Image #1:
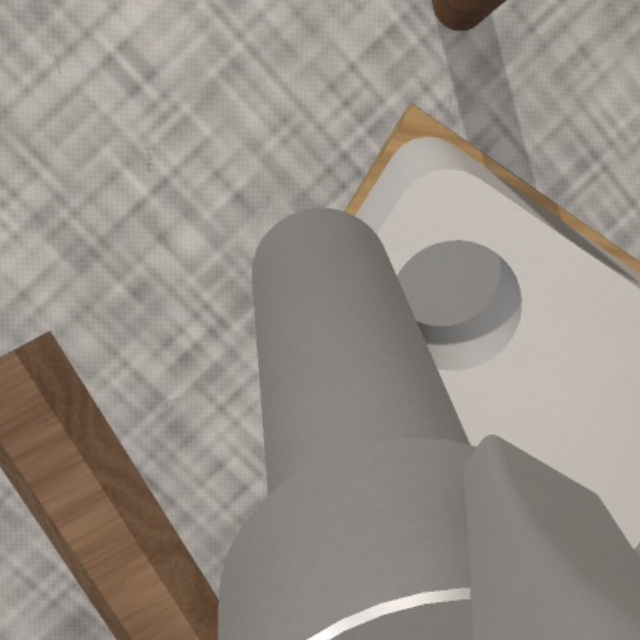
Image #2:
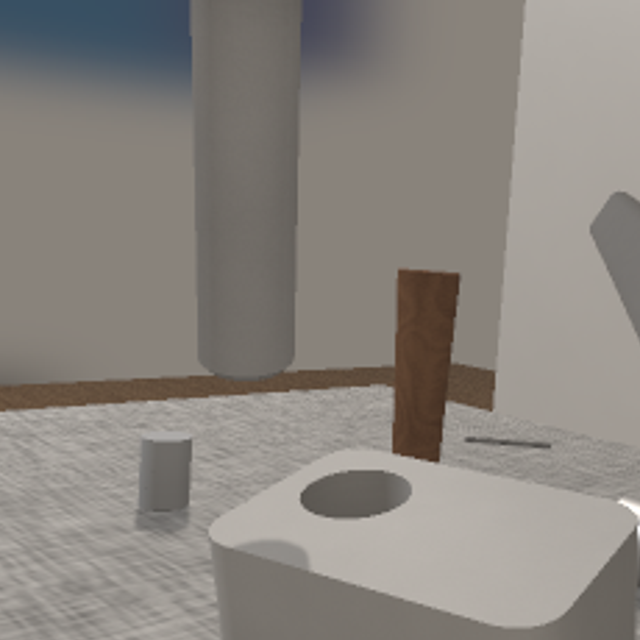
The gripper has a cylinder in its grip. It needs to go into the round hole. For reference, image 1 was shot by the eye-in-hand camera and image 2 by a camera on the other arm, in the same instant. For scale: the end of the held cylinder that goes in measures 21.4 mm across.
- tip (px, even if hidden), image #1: (320, 271)
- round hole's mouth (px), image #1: (455, 307)
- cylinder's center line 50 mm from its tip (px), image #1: (357, 418)
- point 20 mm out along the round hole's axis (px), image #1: (466, 337)
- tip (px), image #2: (246, 365)
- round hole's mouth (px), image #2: (356, 492)
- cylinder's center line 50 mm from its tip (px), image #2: (246, 148)
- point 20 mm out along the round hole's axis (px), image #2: (350, 409)
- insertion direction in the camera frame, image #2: [0.03, 0.96, 0.28]
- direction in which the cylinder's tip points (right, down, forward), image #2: [-0.09, 0.92, 0.38]
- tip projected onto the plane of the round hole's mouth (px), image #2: (257, 474)
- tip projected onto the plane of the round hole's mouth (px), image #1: (325, 237)
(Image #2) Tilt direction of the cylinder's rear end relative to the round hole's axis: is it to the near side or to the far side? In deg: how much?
near side, 7.3°
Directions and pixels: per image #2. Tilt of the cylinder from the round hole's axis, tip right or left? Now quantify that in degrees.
left, 5.5°
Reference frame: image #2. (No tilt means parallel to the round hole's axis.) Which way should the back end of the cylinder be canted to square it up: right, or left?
It should be canted left.
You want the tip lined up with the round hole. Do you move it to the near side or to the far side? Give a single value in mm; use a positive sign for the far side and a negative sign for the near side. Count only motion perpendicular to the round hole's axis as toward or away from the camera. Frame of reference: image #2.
-16
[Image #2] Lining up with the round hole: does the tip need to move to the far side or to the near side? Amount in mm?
near side, 16 mm
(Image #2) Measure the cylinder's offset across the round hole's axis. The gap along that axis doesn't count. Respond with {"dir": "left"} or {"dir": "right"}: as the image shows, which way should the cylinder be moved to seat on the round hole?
{"dir": "right"}
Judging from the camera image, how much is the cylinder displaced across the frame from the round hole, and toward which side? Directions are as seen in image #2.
22 mm toward the left
